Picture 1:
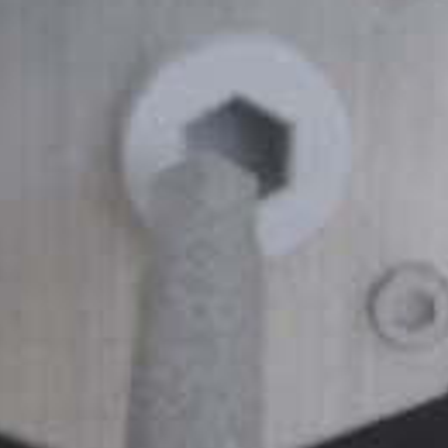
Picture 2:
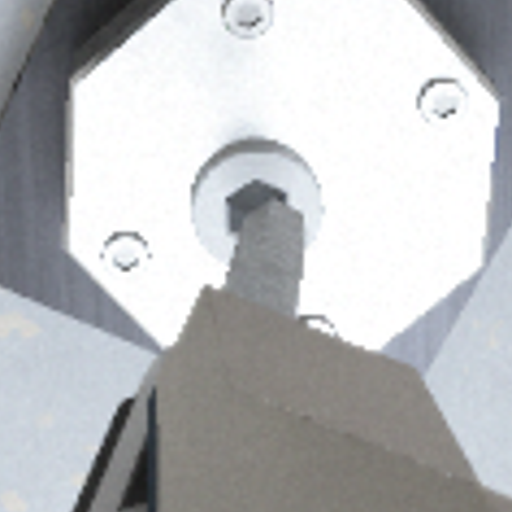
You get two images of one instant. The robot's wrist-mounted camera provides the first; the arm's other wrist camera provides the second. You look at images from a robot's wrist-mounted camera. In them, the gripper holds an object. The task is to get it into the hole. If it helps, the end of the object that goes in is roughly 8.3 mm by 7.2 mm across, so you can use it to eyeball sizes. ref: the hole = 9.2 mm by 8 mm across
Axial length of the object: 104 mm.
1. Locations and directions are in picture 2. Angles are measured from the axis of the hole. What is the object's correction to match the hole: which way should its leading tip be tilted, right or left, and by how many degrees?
Left, 6 degrees
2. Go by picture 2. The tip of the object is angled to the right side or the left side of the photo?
It is angled to the right side.
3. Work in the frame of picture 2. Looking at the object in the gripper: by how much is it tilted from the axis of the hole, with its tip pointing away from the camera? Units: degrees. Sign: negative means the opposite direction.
+10
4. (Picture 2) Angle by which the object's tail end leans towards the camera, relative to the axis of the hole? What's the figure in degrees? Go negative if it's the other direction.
+10
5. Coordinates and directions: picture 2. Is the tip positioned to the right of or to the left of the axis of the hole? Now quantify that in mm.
1.9 mm right
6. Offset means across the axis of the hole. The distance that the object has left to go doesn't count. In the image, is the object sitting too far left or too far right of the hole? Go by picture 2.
Right
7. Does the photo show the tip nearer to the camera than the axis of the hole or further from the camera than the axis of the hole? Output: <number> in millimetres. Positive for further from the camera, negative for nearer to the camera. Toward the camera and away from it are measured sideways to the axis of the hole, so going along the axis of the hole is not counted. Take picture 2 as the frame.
-2.5
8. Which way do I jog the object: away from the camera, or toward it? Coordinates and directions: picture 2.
away
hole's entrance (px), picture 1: [236, 158]
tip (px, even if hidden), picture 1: [204, 199]
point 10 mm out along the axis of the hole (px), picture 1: [245, 191]
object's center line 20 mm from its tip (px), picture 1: [198, 332]
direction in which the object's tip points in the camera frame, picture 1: [0.07, -0.47, 0.88]
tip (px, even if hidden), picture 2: [276, 230]
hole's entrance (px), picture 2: [257, 212]
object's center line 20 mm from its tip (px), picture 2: [265, 275]
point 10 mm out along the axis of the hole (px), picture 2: [263, 243]
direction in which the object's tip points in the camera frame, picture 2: [0.15, -0.14, 0.98]
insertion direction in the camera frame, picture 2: [0.00, -0.29, 0.96]
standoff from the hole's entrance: 12.4 mm
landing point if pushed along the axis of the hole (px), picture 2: [268, 192]
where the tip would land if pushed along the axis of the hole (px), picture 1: [195, 158]
